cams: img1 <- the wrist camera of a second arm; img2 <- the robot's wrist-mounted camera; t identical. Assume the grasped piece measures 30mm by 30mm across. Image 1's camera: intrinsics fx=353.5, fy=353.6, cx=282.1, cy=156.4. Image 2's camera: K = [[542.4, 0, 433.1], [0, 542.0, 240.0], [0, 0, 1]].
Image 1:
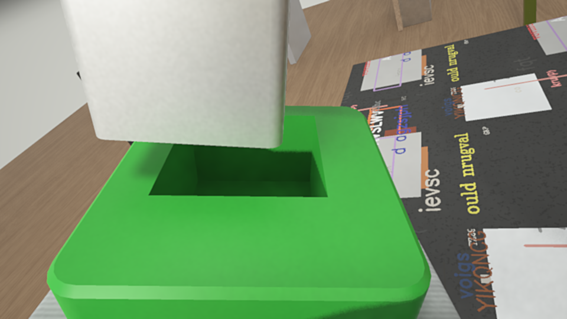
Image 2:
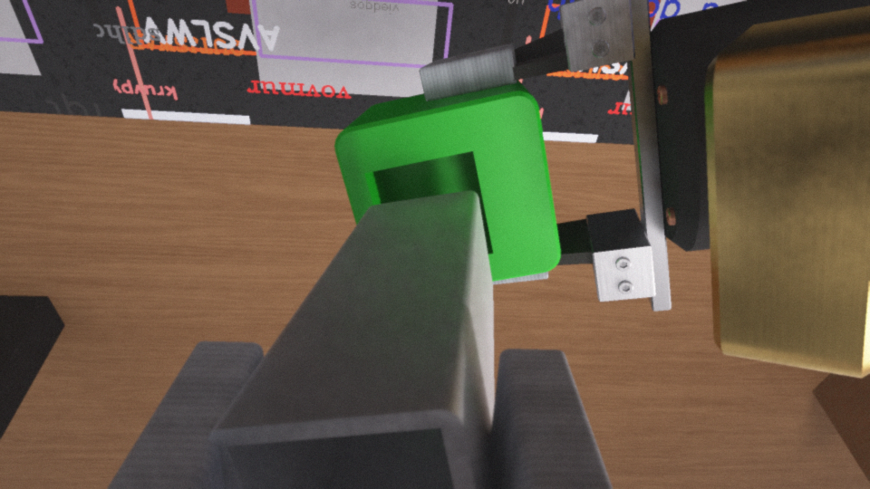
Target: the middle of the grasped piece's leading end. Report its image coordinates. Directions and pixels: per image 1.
[206, 105]

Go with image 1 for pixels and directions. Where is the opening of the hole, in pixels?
[246, 148]

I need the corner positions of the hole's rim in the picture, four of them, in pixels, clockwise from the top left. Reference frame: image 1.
[188, 114], [314, 115], [328, 197], [148, 195]

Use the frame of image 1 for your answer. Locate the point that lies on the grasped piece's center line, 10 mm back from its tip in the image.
[202, 53]

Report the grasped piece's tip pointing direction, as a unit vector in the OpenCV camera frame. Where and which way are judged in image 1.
[-0.04, 0.85, 0.53]

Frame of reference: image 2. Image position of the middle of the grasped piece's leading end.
[431, 250]

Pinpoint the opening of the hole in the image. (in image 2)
[430, 214]

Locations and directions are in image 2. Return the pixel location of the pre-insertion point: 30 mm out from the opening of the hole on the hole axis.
[421, 256]

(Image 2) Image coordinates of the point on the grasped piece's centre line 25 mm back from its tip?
[419, 291]

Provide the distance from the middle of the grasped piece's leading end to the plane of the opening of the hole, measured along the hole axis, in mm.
9.2

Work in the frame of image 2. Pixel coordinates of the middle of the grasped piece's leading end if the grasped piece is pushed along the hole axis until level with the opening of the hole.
[433, 238]

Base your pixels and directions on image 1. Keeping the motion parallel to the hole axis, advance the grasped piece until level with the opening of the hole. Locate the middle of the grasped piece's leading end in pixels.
[211, 146]

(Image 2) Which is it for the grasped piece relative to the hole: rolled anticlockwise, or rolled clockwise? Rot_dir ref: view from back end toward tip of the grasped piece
Clockwise

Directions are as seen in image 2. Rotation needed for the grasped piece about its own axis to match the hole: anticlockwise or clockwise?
Anticlockwise

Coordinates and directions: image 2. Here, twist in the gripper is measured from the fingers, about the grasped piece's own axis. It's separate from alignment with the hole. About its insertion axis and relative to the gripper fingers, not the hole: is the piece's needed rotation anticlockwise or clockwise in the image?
clockwise

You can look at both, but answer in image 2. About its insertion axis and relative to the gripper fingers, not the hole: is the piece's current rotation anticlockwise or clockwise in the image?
anticlockwise

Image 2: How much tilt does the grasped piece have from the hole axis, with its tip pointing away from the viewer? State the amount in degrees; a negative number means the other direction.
+1

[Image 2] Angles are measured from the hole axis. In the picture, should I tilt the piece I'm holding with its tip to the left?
Yes

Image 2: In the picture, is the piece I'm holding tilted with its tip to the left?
No

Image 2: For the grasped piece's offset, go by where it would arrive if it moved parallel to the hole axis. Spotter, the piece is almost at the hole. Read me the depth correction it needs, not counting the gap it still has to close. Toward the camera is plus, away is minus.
+7.0 mm

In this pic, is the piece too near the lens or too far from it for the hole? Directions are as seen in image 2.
Too far

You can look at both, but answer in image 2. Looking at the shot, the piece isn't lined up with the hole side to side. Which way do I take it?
Left

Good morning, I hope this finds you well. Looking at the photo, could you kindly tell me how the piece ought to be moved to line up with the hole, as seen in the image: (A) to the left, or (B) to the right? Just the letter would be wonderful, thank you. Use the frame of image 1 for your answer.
B

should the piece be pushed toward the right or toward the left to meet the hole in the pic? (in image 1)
toward the right

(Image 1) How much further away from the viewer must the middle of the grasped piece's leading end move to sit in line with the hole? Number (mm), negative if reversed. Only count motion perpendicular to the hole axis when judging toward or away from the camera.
-2.0
